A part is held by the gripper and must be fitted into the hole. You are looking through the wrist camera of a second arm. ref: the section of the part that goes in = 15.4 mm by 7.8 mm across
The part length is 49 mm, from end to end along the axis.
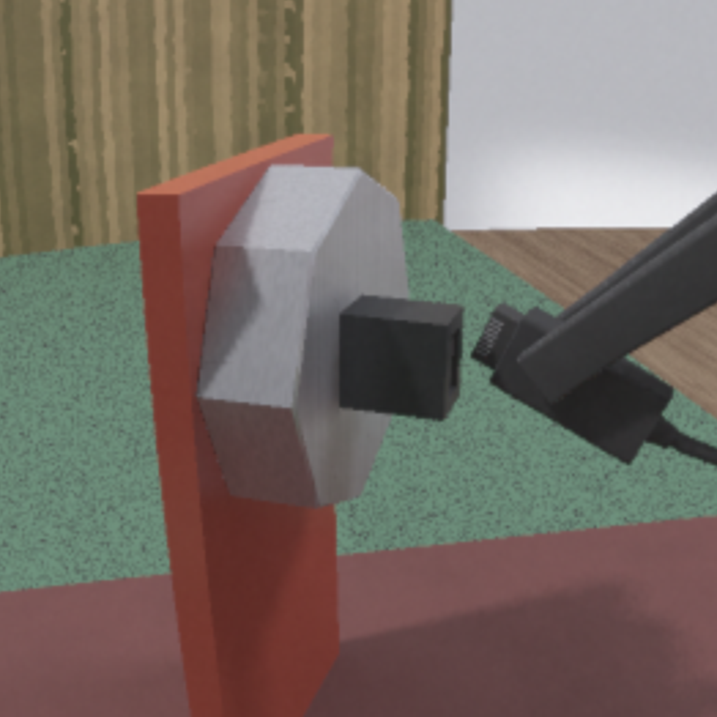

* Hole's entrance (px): [454, 362]
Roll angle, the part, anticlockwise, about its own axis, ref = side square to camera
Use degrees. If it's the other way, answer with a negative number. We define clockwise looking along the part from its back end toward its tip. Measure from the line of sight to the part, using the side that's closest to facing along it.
20.1
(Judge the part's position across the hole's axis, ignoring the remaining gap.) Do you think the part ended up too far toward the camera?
No
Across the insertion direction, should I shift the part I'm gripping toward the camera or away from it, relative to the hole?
I should shift it toward the camera.
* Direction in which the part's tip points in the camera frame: [-0.85, -0.52, 0.05]
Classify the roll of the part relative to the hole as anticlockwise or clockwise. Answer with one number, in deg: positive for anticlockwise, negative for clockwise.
-2.4
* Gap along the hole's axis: 4.3 mm
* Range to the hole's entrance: 24.8 cm
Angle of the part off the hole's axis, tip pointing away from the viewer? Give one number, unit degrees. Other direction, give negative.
-2.5
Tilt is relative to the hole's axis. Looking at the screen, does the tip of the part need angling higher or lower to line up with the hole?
Lower
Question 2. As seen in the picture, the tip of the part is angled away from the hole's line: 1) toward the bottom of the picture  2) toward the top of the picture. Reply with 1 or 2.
2
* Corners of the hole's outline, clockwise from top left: [459, 326], [456, 386], [448, 399], [451, 336]
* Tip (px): [486, 329]
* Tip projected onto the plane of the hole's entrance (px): [469, 327]
